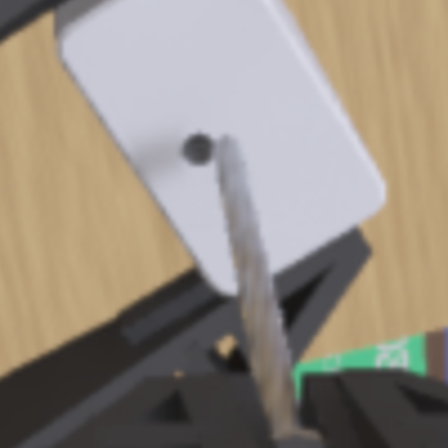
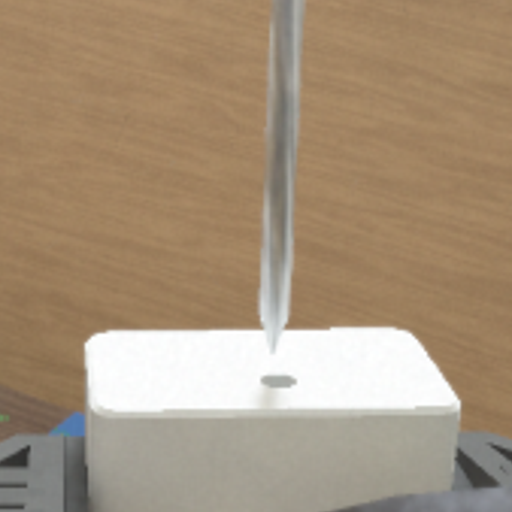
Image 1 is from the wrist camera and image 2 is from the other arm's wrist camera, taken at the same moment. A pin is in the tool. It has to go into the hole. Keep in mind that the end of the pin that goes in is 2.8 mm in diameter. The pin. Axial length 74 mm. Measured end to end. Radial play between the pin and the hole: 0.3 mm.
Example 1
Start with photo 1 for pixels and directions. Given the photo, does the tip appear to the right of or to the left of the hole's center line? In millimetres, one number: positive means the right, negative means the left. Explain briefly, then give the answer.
Tip at (224, 137), hole at (199, 149)
Gap along the axis ≈ 1.5 mm
Pushed straight in, it lands at (223, 132)
Its miss has a component of 28.3 px to the right
Scale that way ≈ 10.17 px/mm
Offset = 28.3 / 10.17 = 2.8 mm
=> +2.8
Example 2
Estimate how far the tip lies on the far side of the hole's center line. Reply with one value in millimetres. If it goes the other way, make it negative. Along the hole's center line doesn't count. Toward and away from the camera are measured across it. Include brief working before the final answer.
Photo 1: tip at (224, 137), hole at (199, 149)
Photo 2: tip at (272, 354), hole at (278, 380)
Let g be the gap along the axis, d the offset away from photo 1's camera, and s the offset to the right in photo 1
s ≈ 2.8 mm
In photo 1 it looks -0.5 mm out along the axis: 0.31 g + 0.95 d - 0.02 s = -0.5
In photo 2 it looks 2.5 mm out along the axis: 0.92 g - 0.03 d + 0.39 s = 2.5
Solving: g = 1.5 mm, d = -1.0 mm
=> -1.0
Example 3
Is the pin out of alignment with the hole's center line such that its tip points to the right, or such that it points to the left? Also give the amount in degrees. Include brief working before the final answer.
Tip at (224, 137)
50 mm back along its center line: (264, 333)
If it were straight, that would be at (291, 332)
The difference has a component of 25.8 px to the left
At about 13.38 px/mm, that's 25.8 / 13.38 = 1.9 mm
Its back end leans asin(1.9 / 50) = 2° that way, so its tip points to the right
=> right, 2°
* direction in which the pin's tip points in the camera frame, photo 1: [0.05, -0.38, 0.92]
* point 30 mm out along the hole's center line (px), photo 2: (298, 54)
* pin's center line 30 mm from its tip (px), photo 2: (286, 33)
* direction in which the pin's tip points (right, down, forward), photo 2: [0.04, 0.91, 0.42]
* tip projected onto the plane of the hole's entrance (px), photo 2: (271, 368)
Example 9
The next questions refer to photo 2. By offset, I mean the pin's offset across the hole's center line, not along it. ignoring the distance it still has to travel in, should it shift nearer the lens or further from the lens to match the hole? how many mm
nearer the lens, 2.8 mm
